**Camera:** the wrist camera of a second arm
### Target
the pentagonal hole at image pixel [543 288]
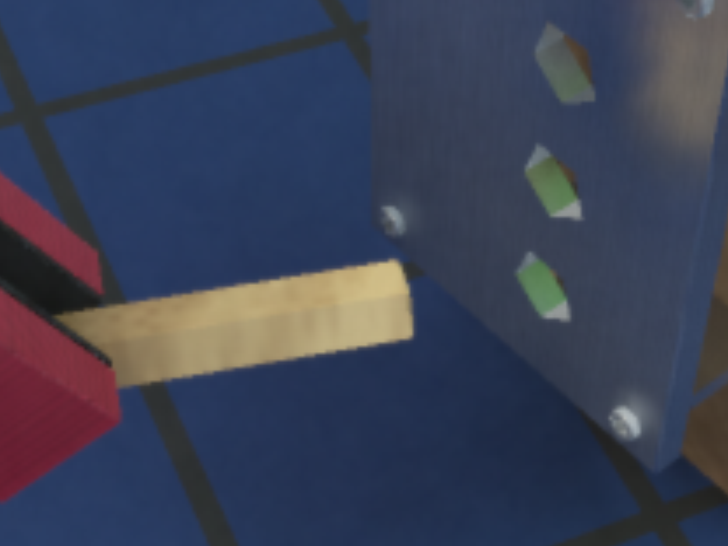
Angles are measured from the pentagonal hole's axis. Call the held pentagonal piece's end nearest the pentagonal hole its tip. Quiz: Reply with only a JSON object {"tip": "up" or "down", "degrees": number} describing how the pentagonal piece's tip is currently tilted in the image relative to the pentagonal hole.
{"tip": "down", "degrees": 22}
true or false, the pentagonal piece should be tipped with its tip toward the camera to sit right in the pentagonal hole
false
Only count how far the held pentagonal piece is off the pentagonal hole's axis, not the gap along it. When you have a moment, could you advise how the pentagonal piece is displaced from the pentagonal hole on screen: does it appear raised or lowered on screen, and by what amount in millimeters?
Raised, 7 mm
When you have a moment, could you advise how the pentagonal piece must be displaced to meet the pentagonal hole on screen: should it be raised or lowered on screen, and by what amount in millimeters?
Lowered, 7 mm
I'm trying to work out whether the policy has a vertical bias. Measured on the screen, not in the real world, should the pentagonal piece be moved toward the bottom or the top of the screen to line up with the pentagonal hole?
Bottom
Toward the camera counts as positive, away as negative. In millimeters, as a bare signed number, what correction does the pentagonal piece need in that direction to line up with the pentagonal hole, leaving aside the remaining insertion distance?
-12
